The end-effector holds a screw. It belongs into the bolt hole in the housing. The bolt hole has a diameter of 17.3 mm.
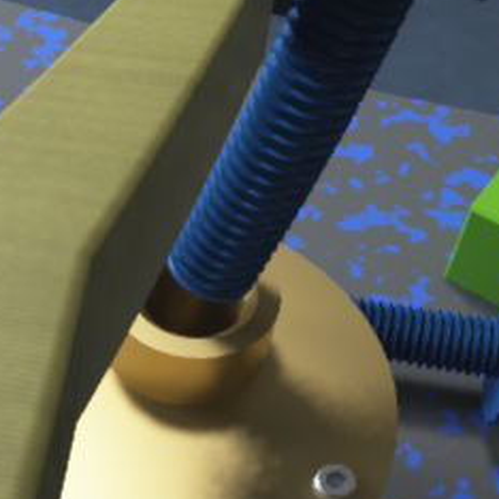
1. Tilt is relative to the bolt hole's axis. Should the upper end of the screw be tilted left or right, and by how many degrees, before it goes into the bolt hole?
Left, 14.8 degrees

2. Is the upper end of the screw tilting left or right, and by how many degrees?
Right, 14.8 degrees

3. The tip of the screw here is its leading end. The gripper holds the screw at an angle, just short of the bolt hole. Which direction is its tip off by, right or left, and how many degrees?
Left, 14.8 degrees

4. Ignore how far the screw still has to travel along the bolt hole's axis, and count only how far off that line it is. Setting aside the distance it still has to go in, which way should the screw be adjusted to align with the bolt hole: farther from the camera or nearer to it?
Nearer

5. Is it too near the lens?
No

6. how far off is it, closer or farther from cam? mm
farther, 2 mm

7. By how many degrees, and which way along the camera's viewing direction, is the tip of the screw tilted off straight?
4.6° toward the camera

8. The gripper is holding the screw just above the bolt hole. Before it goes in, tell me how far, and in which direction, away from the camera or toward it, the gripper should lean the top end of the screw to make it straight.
4.6 degrees, toward the camera

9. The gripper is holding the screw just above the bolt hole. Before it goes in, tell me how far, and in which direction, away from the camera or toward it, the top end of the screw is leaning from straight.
4.6 degrees, away from the camera

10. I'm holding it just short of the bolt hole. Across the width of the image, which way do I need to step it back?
To the left.

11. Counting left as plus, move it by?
2 mm
